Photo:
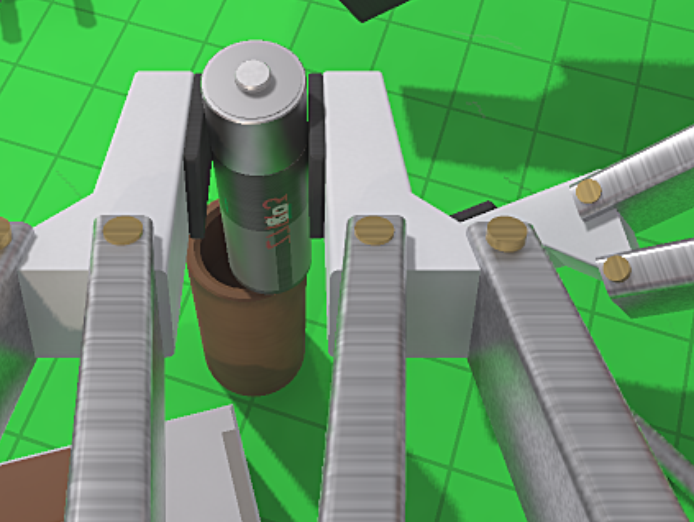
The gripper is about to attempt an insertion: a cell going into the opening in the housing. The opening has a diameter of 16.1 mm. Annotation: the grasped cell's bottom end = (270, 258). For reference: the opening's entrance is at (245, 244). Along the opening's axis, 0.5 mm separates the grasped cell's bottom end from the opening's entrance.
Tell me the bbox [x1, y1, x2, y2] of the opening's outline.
[199, 203, 291, 286]
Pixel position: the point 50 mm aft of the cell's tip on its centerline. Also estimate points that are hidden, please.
(253, 79)
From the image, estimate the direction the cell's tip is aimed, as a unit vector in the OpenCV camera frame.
[0.03, 0.56, 0.83]
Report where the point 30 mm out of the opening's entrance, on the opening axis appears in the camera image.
(237, 153)
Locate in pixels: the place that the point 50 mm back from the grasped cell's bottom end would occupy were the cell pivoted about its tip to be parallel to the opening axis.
(263, 90)
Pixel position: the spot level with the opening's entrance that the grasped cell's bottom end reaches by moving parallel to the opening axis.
(270, 259)
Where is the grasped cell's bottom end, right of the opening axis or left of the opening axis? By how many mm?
right, 4.1 mm
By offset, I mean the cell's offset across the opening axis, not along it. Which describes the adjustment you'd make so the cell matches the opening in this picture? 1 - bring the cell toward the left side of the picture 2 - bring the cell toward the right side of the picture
1
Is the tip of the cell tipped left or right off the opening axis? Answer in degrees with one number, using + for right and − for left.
1
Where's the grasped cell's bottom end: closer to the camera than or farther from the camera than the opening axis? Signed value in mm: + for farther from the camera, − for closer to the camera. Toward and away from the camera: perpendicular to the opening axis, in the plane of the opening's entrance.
-3.2
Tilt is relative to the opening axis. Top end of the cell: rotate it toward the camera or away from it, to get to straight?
Toward
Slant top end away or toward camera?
toward
